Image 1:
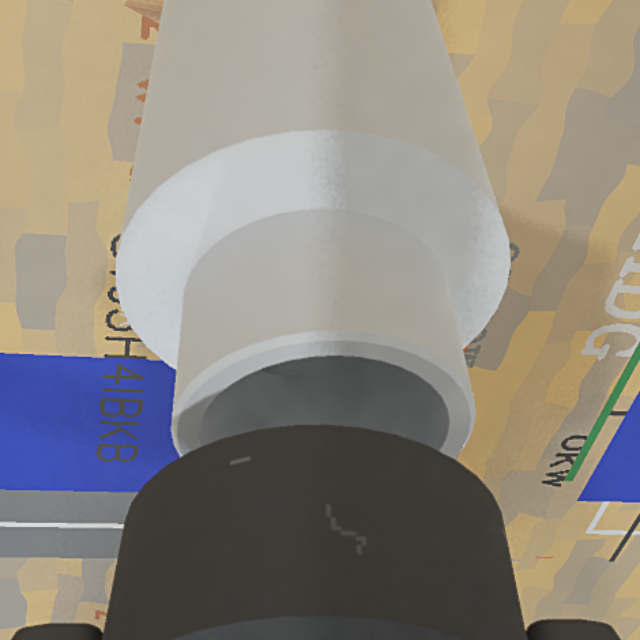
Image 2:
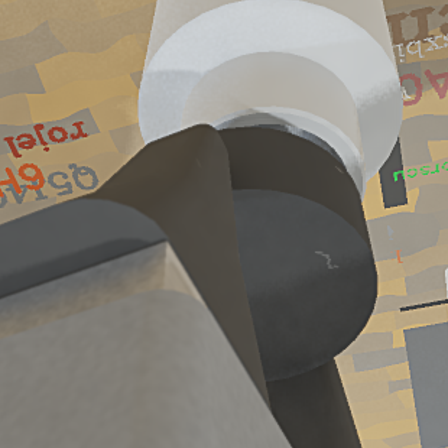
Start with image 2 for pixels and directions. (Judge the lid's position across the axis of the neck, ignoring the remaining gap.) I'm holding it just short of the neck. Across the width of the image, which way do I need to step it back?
To the right.

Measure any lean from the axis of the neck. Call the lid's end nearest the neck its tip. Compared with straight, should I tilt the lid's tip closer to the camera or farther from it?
Closer to the camera.

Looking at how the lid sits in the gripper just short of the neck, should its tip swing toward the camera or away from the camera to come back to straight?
Its tip should swing 3.8° toward the camera.

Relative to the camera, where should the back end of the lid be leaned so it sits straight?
Away from the camera

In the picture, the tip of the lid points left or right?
left

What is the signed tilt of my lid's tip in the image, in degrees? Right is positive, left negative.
-2.3°

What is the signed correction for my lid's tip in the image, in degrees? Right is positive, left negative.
2.3°
